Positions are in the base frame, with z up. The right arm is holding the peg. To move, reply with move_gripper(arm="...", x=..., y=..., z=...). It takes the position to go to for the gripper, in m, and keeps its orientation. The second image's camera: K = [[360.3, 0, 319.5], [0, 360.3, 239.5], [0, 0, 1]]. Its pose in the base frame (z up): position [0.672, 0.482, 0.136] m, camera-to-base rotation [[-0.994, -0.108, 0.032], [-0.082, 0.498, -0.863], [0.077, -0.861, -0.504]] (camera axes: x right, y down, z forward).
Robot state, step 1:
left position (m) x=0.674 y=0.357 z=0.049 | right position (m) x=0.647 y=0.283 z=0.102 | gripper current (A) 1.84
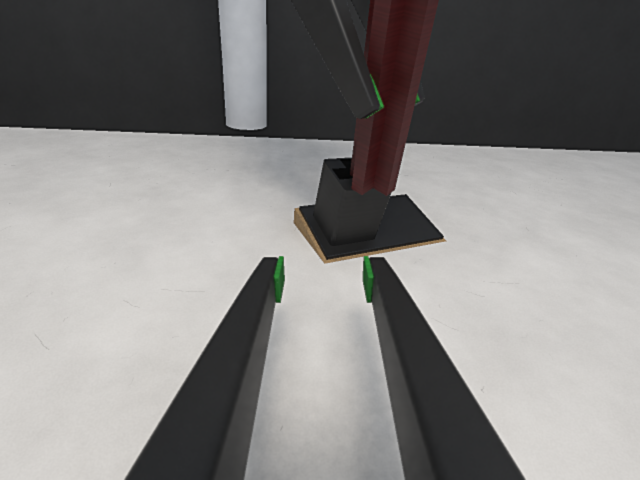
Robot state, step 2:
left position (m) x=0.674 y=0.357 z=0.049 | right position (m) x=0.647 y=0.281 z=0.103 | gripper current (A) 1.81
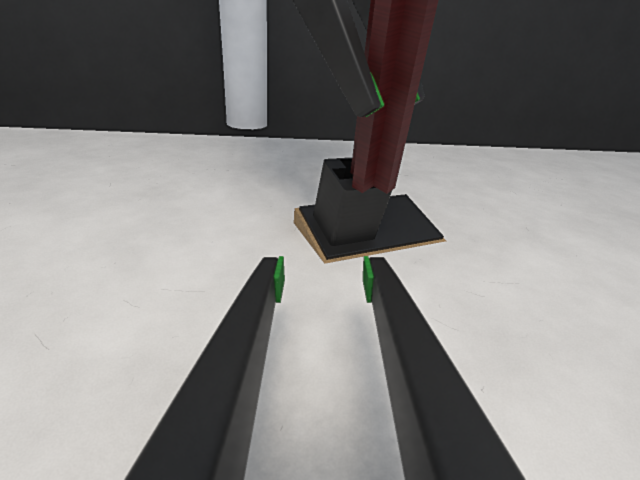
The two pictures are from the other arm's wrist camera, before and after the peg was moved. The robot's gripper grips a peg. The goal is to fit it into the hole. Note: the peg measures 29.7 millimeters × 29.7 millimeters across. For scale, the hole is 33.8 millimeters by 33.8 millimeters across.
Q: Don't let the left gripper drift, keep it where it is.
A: move_gripper(arm="left", x=0.674, y=0.357, z=0.049)
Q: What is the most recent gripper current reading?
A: 1.81 A
